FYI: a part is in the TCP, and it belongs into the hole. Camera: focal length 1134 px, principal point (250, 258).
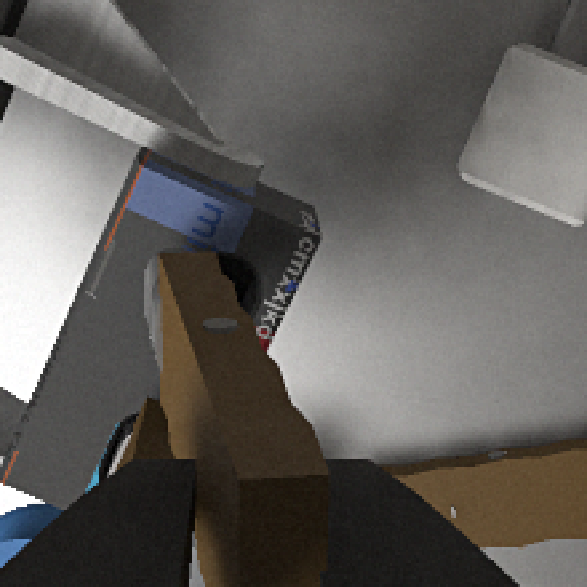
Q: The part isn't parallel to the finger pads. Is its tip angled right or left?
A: left
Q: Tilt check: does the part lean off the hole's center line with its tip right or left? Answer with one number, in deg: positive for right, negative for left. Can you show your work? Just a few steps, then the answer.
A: Tip at (174, 292)
50 mm back along its center line: (217, 411)
If it were straight, that would be at (145, 411)
The difference has a component of 70.7 px right
At about 8.7 px/mm, that's 70.7 / 8.7 = 8.1 mm
Its back end leans asin(8.1 / 50) = 9° that way, so its tip points left
So: -9
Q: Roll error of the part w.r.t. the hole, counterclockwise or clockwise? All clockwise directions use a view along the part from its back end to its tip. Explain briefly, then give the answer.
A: Across its tip, its midline runs from (146, 293) to (202, 291)
Matched to the hole, that would run from (148, 282) to (200, 302)
So it's rolled about 24° counterclockwise
So: counterclockwise
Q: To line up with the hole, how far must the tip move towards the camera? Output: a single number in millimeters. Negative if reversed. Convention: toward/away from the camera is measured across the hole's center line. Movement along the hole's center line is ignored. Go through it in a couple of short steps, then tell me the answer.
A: Tip at (174, 292), hole at (215, 306)
Gap along the axis ≈ 5.8 mm
Pushed straight in, it lands at (176, 282)
Its miss has a component of 17.3 px towards the camera
Scale that way ≈ 5.9 px/mm
Offset = 17.3 / 5.9 = 2.9 mm
So: -2.9
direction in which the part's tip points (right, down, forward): [-0.16, -0.25, 0.96]
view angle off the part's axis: 17°
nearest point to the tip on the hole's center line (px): (214, 317)
